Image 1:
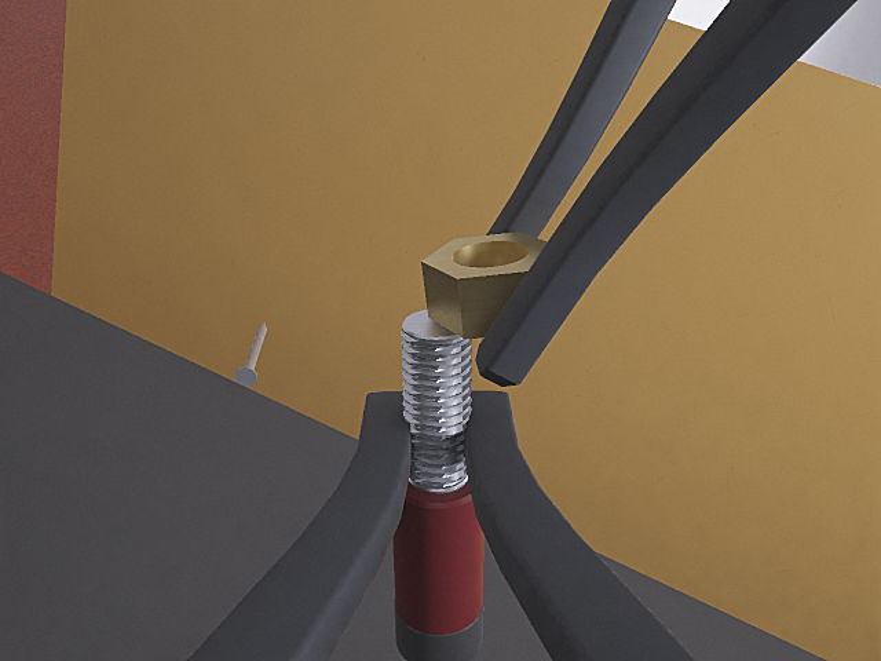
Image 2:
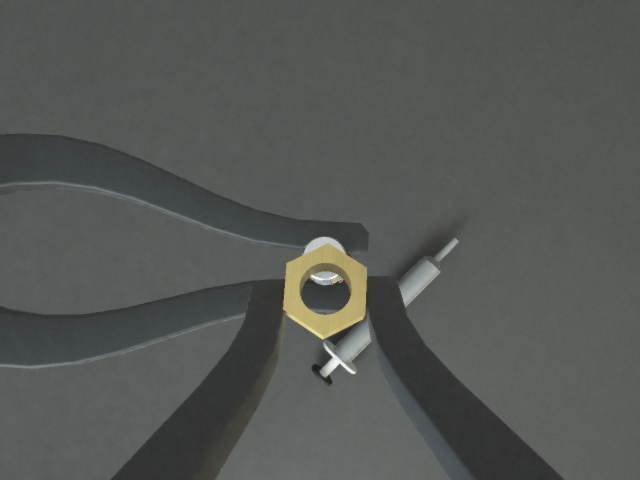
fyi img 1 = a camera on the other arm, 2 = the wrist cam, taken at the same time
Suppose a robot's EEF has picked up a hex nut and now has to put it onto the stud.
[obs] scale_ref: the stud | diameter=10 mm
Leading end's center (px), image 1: x=495, y=312
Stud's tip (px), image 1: x=436, y=322
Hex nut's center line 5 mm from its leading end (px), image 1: x=492, y=278
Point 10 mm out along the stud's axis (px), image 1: x=436, y=253
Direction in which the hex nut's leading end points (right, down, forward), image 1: [0.11, 0.90, 0.41]
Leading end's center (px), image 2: x=325, y=295
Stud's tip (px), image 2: x=324, y=257
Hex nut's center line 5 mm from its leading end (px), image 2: x=325, y=291
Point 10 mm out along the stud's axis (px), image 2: x=322, y=251
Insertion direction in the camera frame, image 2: [0.04, 0.15, 0.99]
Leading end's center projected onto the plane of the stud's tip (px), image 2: x=325, y=295
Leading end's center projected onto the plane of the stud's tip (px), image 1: x=495, y=319

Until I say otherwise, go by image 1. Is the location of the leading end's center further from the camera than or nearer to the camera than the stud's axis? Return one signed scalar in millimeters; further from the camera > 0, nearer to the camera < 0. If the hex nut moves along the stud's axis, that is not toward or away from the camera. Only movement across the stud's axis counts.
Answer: 1

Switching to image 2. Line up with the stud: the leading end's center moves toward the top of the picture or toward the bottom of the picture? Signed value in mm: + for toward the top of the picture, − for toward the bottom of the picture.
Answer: 8
